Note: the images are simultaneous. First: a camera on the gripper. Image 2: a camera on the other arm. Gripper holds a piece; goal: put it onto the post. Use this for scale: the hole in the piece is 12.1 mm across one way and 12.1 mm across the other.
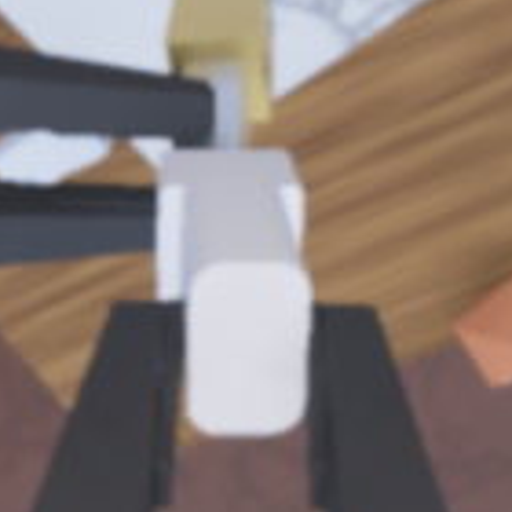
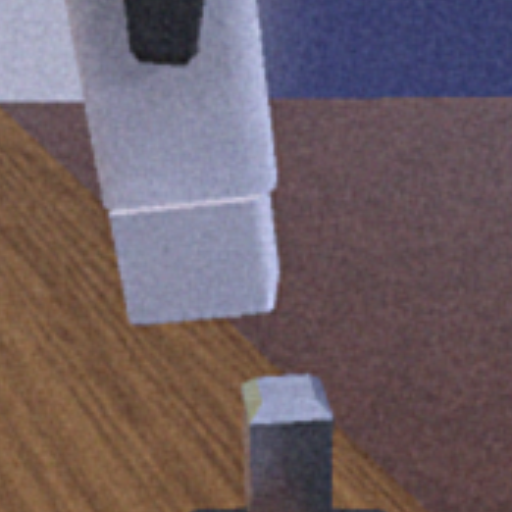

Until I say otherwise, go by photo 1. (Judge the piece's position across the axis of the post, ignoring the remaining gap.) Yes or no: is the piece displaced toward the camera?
Yes
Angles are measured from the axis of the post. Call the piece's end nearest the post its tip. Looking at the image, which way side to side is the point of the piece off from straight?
Left
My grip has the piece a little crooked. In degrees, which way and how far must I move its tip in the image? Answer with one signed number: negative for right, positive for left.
-5.5°
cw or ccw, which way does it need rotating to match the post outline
ccw
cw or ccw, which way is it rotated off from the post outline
cw
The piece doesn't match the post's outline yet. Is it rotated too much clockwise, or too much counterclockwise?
It's rotated too much clockwise.
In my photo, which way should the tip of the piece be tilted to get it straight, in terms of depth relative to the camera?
Toward the camera
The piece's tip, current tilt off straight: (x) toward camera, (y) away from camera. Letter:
y
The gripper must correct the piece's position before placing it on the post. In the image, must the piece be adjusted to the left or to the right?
To the left
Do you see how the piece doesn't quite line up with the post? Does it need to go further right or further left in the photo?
It needs to go further left.
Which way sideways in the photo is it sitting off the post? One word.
right
